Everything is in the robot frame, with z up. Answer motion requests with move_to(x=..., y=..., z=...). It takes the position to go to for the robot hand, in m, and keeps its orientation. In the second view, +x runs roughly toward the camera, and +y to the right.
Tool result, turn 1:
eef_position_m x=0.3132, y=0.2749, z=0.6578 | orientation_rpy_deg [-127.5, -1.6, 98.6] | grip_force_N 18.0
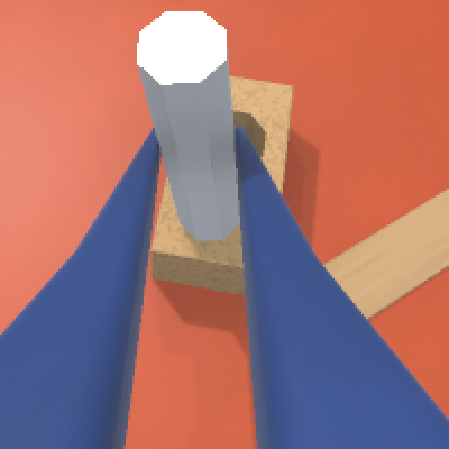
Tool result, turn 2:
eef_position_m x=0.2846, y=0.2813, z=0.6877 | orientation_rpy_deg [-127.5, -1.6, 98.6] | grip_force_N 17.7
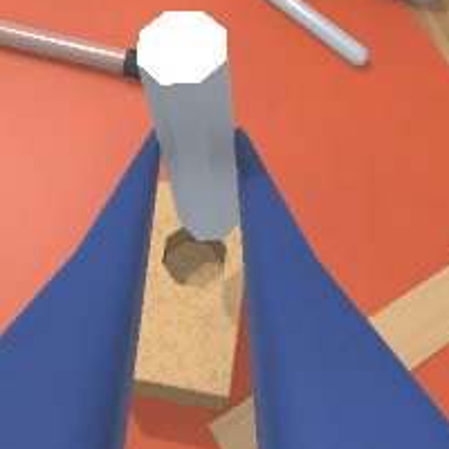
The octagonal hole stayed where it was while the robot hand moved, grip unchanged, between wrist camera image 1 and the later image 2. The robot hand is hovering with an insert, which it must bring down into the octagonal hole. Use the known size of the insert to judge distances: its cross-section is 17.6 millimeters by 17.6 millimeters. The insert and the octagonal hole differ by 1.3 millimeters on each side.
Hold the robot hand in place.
move_to(x=0.2846, y=0.2813, z=0.6877)

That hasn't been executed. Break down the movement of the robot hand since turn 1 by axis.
x=-0.0286, y=0.0064, z=0.0299
